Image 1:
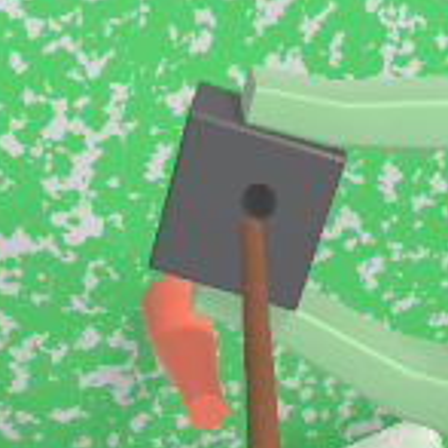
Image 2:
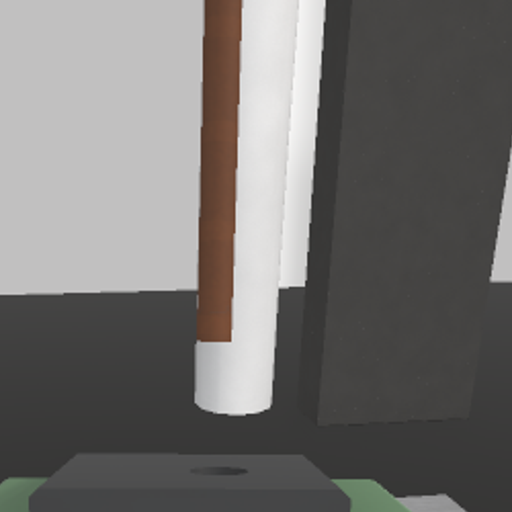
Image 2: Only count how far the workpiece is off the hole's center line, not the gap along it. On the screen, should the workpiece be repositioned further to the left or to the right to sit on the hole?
It should be repositioned further to the right.

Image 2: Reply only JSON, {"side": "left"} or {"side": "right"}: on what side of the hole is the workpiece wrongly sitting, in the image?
{"side": "left"}

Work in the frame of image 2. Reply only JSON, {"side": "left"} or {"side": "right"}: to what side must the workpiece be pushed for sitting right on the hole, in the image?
{"side": "right"}

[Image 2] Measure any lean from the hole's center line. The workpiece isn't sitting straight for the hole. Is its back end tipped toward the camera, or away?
Toward
